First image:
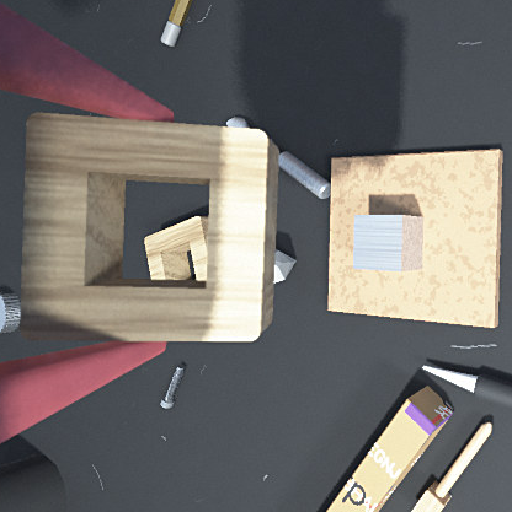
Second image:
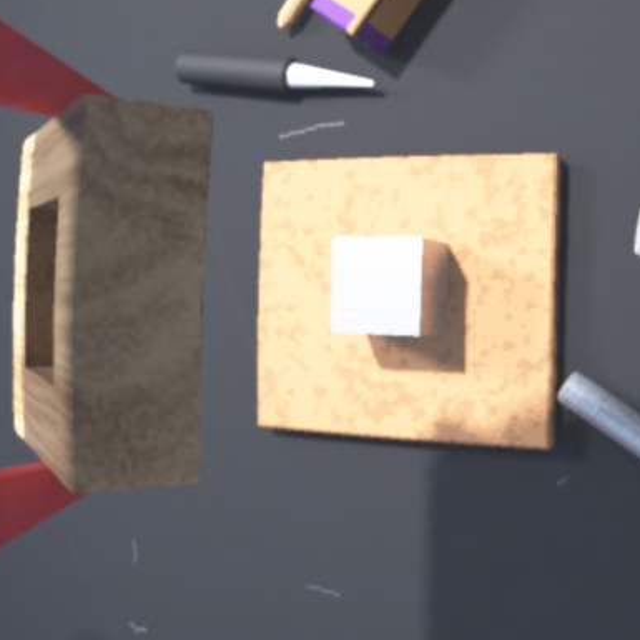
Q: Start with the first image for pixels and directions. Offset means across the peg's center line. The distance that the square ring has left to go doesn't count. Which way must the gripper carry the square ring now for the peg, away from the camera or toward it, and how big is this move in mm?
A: Toward the camera, 2.5 mm.

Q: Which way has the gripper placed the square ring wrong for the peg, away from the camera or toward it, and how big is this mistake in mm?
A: Away from the camera, 2.5 mm.

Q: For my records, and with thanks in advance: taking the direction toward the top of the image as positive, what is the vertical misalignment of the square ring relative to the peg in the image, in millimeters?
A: +3.0 mm

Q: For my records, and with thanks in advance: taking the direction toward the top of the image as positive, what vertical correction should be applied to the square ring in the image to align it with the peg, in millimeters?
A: -3.0 mm

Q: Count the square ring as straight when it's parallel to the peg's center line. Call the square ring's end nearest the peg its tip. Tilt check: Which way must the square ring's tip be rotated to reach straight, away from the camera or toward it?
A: The tip must be rotated 34° toward the camera.

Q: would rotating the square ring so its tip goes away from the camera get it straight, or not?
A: no
